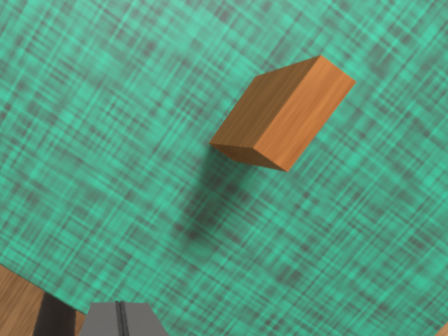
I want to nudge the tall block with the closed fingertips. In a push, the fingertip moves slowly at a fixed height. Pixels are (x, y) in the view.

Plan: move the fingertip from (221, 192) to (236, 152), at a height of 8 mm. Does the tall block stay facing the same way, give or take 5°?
Yes.

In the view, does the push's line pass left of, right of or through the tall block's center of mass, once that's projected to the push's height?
Through it

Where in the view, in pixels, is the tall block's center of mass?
(269, 117)

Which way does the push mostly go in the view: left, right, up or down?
up
